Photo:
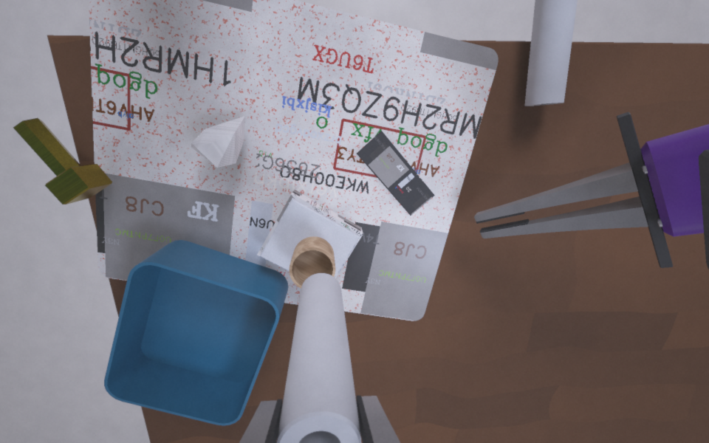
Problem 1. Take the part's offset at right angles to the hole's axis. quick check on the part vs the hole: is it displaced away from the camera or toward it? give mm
away from the camera, 6 mm

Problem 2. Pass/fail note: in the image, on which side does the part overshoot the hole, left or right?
Right
